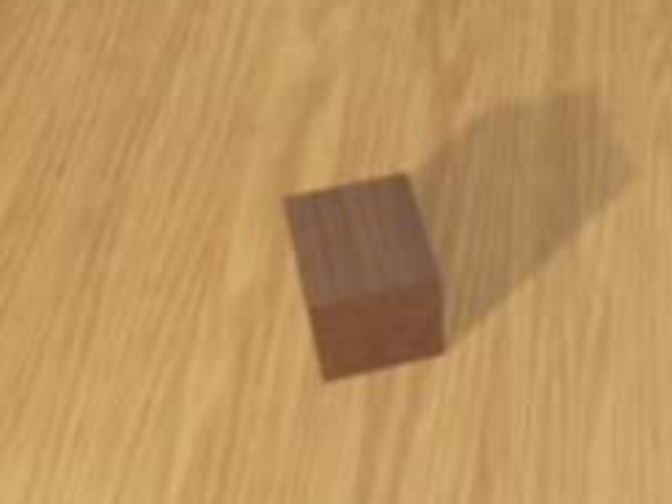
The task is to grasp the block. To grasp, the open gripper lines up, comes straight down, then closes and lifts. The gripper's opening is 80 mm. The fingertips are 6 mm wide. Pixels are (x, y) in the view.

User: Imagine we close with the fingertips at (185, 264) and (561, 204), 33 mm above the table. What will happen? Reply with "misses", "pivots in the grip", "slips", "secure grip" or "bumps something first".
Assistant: misses
